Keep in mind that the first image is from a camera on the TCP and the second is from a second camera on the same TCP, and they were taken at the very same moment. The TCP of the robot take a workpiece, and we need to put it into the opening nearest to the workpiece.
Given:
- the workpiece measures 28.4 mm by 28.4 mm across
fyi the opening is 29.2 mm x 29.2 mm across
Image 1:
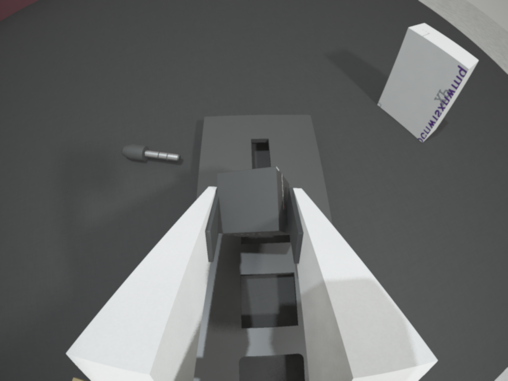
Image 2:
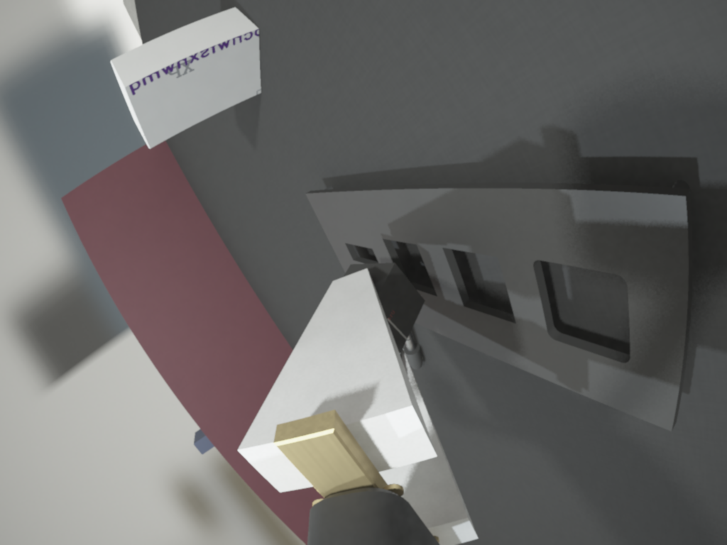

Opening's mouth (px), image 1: (264, 220)
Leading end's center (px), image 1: (265, 210)
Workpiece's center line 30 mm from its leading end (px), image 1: (249, 202)
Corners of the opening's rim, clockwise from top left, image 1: (240, 200), (286, 199), (290, 242), (241, 244)
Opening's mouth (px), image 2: (409, 266)
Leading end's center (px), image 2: (387, 282)
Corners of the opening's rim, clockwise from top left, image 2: (382, 238), (416, 244), (437, 296), (403, 285)
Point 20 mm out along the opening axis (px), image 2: (378, 288)
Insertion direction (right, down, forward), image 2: [0.77, -0.53, 0.34]
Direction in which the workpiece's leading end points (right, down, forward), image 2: [0.44, -0.78, 0.44]
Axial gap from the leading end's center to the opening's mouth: 14 mm
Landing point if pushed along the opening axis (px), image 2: (409, 266)
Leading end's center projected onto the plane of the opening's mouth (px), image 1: (264, 220)
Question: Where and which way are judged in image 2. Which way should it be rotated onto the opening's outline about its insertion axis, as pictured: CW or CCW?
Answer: CCW
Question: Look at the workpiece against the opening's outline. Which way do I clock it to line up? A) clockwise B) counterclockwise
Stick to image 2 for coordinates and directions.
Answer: B
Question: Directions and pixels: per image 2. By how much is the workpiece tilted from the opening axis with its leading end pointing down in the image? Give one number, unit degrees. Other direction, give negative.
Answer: -24
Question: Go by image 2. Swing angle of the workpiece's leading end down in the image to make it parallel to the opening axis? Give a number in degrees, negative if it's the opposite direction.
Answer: 24
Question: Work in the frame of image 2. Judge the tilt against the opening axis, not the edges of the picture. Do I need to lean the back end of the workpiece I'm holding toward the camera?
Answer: No.
